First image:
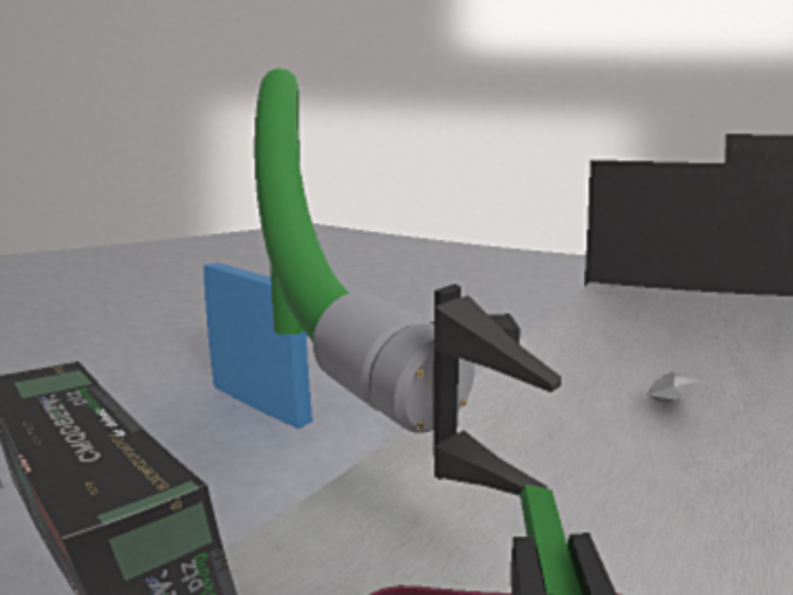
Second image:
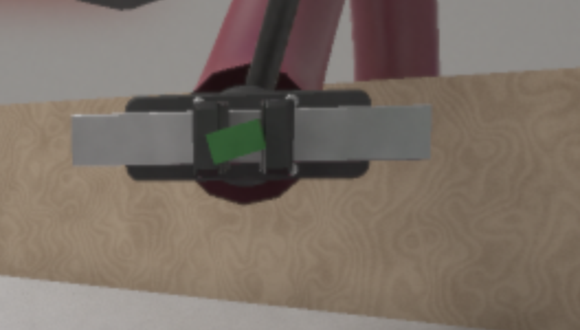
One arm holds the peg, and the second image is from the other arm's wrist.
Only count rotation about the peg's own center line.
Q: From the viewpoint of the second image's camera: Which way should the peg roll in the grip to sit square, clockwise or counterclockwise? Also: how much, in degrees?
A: clockwise, 16.0 degrees
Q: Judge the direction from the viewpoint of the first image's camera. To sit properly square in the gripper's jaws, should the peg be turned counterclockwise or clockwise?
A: counterclockwise
